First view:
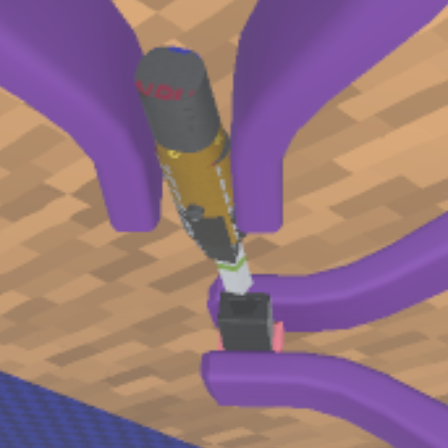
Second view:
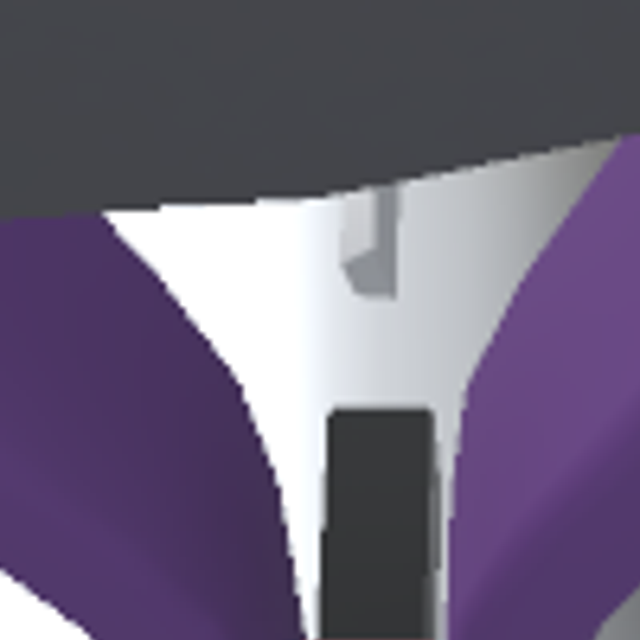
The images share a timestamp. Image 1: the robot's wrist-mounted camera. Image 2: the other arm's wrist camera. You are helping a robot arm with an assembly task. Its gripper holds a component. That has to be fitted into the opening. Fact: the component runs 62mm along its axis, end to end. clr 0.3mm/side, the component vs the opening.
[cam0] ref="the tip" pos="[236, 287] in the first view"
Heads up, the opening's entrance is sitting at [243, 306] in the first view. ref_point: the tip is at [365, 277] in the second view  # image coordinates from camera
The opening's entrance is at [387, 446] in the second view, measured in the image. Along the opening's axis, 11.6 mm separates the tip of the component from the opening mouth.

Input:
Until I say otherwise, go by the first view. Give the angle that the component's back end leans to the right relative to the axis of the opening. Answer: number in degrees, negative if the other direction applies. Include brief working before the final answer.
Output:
Tip at [236, 287]
50 mm back along its center line: [186, 125]
If it were straight, that would be at [205, 118]
The difference has a component of 20.4 px to the left
At about 8.07 px/mm, that's 20.4 / 8.07 = 2.5 mm
Its back end leans asin(2.5 / 50) = 3° that way, so its tip points to the right
Final answer: -3

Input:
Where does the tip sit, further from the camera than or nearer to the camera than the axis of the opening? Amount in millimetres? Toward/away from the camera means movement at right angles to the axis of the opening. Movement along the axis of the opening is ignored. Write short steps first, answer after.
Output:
The first view: tip at [236, 287], opening at [243, 306]
The second view: tip at [365, 277], opening at [387, 446]
Let g be the gap along the axis, d the offset away from the first view's camera, and s the offset to the right in the first view
s ≈ -0.5 mm
In the first view it looks 3.3 mm out along the axis: 0.41 g + 0.91 d = 3.3
In the second view it looks 9.6 mm out along the axis: 0.84 g - 0.08 d + 0.53 s = 9.6
Solving: g = 11.6 mm, d = -1.6 mm
Final answer: Nearer, 1.6 mm

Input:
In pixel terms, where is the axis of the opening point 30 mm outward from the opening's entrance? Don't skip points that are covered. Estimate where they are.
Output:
[229, 225]

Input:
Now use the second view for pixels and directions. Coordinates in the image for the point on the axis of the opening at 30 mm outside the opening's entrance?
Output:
[406, 25]

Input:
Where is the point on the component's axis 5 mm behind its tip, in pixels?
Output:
[367, 209]

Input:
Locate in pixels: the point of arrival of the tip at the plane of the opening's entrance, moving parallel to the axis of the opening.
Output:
[357, 448]

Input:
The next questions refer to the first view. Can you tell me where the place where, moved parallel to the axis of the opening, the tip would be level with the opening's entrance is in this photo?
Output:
[241, 315]
